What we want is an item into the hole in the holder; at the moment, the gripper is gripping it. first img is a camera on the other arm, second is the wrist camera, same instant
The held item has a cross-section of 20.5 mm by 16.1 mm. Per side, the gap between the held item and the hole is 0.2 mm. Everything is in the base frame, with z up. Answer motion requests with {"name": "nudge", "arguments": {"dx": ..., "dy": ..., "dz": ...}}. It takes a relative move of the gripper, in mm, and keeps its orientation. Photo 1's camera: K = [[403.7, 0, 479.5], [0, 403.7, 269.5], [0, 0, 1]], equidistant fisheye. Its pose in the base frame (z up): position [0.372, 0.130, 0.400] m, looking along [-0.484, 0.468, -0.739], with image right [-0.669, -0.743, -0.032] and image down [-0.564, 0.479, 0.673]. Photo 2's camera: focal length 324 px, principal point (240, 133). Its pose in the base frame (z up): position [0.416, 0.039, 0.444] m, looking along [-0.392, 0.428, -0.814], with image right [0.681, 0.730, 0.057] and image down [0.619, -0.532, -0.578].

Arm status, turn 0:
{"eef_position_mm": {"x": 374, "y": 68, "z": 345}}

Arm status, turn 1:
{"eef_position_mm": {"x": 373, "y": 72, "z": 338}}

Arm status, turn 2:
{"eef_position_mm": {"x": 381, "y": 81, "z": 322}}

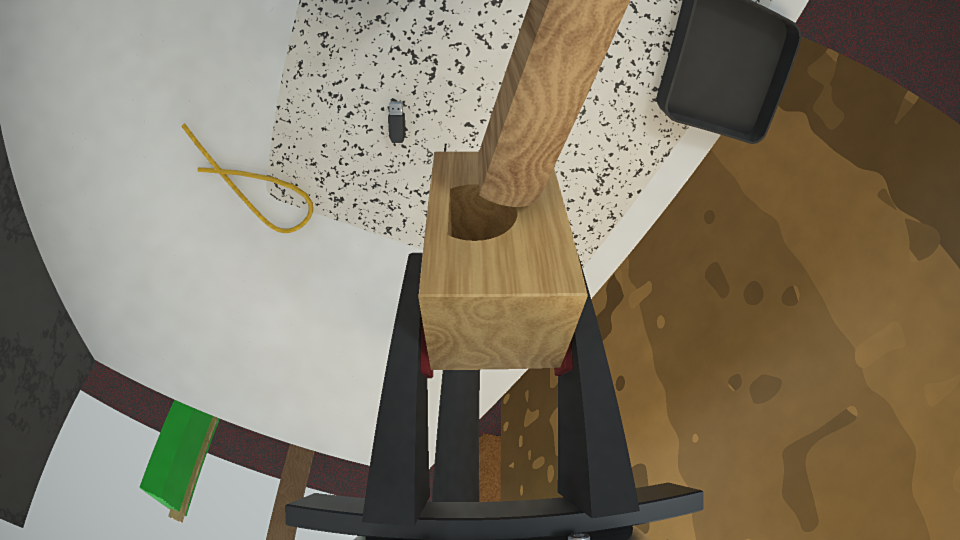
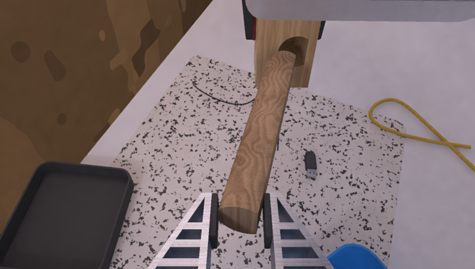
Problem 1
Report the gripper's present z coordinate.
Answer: 322

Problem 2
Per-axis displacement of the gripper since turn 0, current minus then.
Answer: {"x": 7, "y": 13, "z": -23}

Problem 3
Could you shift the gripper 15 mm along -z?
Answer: {"name": "nudge", "arguments": {"dx": 0, "dy": 0, "dz": -15}}
